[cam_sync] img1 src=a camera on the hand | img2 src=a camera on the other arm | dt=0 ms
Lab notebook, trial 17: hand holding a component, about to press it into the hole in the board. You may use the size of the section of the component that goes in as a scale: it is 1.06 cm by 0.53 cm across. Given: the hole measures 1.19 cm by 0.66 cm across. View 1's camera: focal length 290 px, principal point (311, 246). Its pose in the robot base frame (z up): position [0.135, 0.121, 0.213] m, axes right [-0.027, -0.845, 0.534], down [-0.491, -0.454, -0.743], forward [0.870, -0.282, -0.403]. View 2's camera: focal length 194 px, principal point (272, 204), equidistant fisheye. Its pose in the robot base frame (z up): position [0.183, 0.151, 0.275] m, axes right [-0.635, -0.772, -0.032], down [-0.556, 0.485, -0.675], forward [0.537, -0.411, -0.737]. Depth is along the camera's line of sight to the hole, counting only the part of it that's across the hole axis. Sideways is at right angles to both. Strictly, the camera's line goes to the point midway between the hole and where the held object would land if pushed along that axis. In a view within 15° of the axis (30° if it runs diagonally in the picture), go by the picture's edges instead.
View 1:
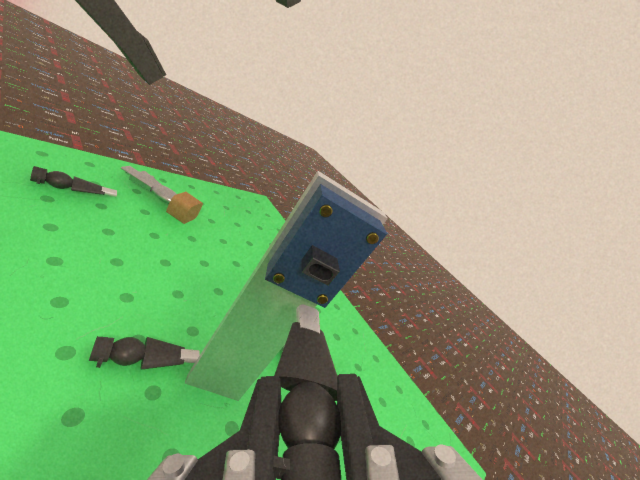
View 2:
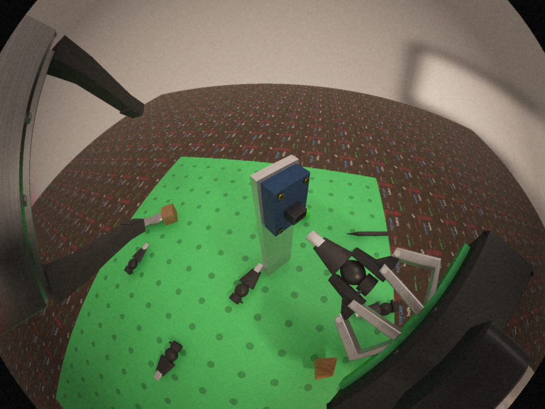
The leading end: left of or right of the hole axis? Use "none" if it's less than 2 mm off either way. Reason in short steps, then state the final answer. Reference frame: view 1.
Leading end at (307, 310), hole at (320, 272)
Gap along the axis ≈ 11.2 mm
Pushed straight in, it lands at (307, 294)
Its miss has a component of 14.7 px left
Scale that way ≈ 2.1 px/mm
Offset = 14.7 / 2.1 = 7.0 mm
=> left
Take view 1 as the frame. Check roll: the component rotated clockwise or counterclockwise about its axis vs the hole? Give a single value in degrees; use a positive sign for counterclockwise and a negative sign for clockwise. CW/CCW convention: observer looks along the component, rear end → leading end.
+6
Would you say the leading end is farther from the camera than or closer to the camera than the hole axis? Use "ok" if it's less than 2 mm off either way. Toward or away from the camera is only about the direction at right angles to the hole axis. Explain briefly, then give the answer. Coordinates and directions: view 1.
View 1: leading end at (307, 310), hole at (320, 272)
View 2: leading end at (309, 234), hole at (300, 217)
Let g be the gap along the axis, d the offset away from view 1's camera, and s the offset to the right in view 1
s ≈ -7.0 mm
In view 1 it looks 16.6 mm out along the axis: 0.57 g + 0.82 d + 0.04 s = 16.6
In view 2 it looks 15.6 mm out along the axis: 0.92 g + 0.4 d - 0.02 s = 15.6
Solving: g = 11.3 mm, d = 12.8 mm
=> farther
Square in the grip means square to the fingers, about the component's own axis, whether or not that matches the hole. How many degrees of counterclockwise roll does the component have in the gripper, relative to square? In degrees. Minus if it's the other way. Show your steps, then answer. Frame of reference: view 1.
Across its leading end, its midline runs from (297, 307) to (317, 314)
Square in the fingers, that would run from (296, 310) to (318, 310)
So it's rolled about 26° clockwise
=> -26
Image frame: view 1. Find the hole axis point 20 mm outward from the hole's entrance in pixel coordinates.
(323, 300)
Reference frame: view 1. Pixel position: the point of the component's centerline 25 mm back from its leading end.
(308, 355)
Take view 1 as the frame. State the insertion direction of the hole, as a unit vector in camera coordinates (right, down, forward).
[-0.03, -0.49, 0.87]
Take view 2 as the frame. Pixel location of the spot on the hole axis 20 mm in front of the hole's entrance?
(318, 232)
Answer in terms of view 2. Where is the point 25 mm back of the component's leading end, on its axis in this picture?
(331, 253)
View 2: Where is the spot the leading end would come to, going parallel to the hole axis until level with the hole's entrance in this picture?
(300, 226)
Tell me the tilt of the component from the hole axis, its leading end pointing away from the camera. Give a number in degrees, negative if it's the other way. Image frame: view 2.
0
